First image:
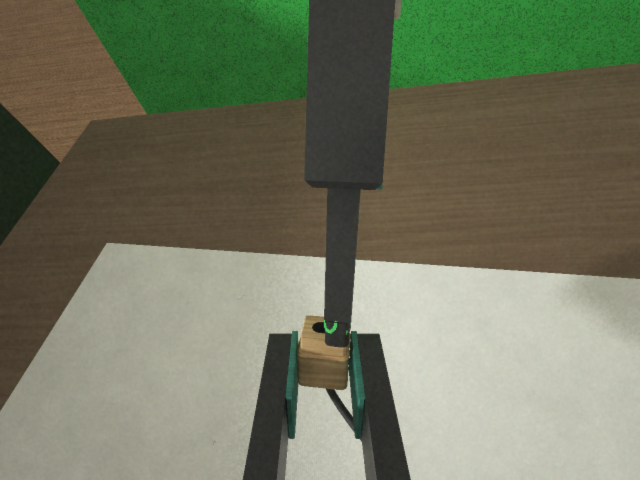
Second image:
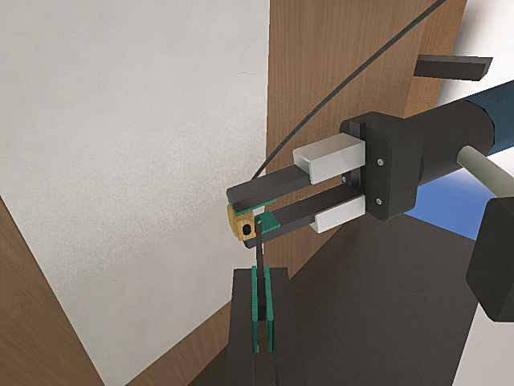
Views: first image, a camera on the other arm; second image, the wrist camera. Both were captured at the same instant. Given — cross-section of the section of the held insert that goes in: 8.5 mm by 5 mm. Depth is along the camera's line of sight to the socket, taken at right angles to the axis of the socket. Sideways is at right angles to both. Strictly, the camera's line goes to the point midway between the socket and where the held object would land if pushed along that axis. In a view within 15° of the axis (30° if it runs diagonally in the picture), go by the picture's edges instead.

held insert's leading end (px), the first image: (336, 343)
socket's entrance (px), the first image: (324, 327)
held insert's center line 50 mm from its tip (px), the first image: (343, 199)
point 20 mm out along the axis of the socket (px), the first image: (325, 283)
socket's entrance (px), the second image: (246, 229)
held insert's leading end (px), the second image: (257, 221)
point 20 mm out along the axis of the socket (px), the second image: (255, 247)
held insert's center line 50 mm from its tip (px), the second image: (260, 276)
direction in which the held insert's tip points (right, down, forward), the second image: [-0.02, -0.48, 0.87]
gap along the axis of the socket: 0.9 mm
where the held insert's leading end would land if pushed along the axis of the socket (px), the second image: (257, 220)
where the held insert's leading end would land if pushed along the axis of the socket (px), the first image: (336, 345)

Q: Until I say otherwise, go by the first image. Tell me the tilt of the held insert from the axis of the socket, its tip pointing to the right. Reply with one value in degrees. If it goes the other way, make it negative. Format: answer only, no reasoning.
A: -1.2

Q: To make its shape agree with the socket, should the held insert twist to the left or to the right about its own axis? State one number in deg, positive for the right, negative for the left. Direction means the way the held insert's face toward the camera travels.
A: 3.9

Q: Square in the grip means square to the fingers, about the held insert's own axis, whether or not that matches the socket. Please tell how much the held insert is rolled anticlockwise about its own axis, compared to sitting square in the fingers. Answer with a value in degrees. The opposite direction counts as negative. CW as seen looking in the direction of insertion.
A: 0.0

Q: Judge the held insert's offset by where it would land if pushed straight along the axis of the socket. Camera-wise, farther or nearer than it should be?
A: Nearer

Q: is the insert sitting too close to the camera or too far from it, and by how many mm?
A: too close to the camera, 8.7 mm

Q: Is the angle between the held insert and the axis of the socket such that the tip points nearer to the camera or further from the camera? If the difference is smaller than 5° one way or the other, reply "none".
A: nearer

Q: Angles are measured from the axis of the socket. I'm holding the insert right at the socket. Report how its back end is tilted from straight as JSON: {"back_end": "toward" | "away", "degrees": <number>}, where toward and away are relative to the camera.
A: {"back_end": "away", "degrees": 17.0}

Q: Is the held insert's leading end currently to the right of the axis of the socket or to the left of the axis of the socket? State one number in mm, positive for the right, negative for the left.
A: 4.4

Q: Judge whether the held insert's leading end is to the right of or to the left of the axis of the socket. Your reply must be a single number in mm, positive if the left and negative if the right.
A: -4.4
